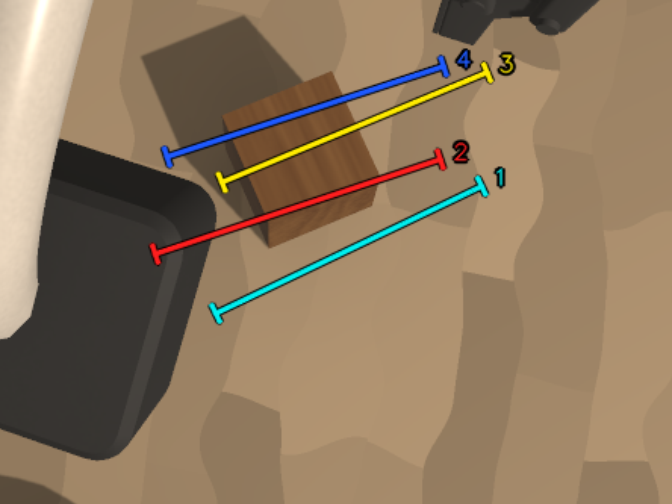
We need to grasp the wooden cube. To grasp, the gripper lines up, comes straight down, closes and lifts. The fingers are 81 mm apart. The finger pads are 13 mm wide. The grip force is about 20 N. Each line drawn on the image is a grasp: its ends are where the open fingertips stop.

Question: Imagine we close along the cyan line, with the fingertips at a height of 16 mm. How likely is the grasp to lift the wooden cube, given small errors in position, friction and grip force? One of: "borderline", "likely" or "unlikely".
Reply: unlikely
